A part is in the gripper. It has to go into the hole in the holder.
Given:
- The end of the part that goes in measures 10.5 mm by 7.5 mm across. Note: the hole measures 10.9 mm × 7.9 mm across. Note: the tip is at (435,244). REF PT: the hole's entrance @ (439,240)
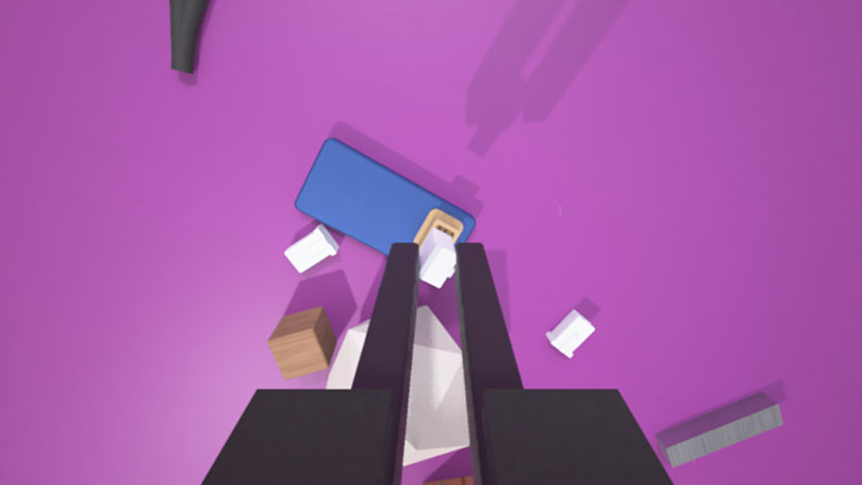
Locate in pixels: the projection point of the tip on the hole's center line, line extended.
(443,256)
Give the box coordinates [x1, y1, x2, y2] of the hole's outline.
[423, 223, 455, 257]
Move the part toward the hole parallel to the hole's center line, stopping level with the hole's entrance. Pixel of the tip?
(432,230)
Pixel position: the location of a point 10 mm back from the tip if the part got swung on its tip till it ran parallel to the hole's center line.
(436,254)
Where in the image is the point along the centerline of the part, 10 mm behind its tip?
(436,256)
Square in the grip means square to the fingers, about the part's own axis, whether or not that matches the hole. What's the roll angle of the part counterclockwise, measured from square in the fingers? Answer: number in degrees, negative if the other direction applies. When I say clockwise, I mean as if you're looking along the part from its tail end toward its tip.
-30
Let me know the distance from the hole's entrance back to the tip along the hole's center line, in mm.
18.3
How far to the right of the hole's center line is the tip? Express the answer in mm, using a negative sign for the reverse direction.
-1.9
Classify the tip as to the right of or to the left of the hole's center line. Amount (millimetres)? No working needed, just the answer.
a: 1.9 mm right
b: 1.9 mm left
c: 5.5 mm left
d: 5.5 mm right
b
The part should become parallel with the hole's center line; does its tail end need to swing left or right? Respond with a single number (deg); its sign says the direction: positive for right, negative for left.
1
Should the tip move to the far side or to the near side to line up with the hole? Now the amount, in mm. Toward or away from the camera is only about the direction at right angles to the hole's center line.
4.7 mm to the far side
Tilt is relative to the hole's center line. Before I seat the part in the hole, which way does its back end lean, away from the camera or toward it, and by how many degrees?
Away from the camera, by 5 degrees.
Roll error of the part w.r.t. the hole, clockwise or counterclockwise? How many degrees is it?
0 degrees
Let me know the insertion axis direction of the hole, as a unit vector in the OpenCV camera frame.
[-0.06, -0.30, 0.95]
